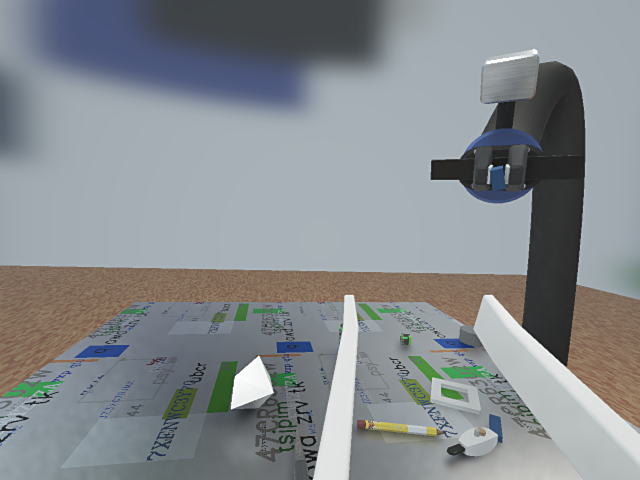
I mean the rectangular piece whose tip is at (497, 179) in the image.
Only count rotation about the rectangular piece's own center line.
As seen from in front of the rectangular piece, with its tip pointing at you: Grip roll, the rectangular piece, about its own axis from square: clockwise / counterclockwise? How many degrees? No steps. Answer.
13° counterclockwise

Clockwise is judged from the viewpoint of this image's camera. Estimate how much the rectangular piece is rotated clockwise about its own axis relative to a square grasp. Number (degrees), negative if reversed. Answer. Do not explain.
-13

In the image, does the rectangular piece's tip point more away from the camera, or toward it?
toward
